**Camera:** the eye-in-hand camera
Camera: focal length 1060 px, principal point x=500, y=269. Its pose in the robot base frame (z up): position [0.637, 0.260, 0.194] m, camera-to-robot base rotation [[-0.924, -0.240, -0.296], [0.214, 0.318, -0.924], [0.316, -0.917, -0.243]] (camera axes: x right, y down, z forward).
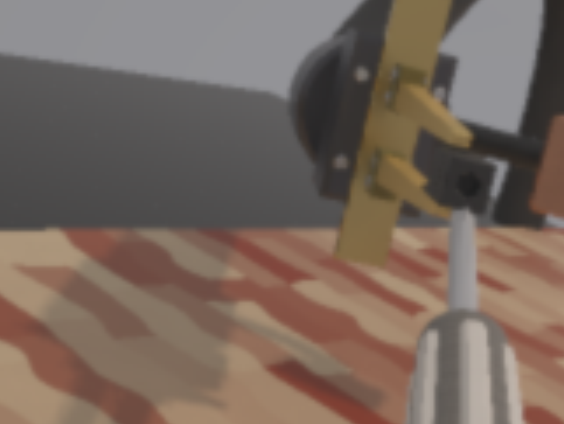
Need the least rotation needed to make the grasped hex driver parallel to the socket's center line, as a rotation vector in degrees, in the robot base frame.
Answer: [9, -1, 9]
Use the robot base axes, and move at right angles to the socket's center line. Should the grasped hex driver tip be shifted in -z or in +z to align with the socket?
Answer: +z
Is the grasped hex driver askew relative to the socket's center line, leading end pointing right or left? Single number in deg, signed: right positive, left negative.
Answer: +11.8
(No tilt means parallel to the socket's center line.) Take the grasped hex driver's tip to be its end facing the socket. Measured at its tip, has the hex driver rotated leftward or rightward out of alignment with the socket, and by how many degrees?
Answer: Rightward, 11.8°
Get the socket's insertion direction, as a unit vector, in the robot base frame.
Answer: [0.00, -1.00, -0.09]
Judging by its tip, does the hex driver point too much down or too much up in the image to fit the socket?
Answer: up
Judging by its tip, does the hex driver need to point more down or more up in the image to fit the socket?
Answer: down
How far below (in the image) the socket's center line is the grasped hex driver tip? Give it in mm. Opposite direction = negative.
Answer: +7
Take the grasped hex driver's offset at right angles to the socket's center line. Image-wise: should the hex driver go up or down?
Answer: Up
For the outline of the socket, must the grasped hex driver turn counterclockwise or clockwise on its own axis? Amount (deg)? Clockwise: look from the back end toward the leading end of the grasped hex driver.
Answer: Unclear from this view: probably between 20.0° clockwise and 15.0° counterclockwise. A closer look or another angle would help.
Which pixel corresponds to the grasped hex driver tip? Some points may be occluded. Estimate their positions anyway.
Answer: x=462, y=219
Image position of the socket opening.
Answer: x=468, y=186
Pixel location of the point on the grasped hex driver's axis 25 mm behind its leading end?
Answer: x=462, y=251
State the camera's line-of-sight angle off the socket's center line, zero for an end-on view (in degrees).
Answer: 15.4
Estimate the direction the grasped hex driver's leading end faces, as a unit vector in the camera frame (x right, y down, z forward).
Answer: [-0.04, -0.34, 0.94]
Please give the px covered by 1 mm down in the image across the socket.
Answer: 3.8
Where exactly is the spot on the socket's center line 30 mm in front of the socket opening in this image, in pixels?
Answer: x=496, y=206
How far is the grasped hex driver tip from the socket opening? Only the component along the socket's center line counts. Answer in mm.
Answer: Hard to tell from this far: roughly 3 to 32 mm. A closer look would settle it.
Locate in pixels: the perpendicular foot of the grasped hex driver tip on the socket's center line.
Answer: x=476, y=191
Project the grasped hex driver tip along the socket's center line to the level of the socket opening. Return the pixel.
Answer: x=454, y=213
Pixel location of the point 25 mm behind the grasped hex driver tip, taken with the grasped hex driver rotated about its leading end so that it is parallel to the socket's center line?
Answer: x=484, y=240
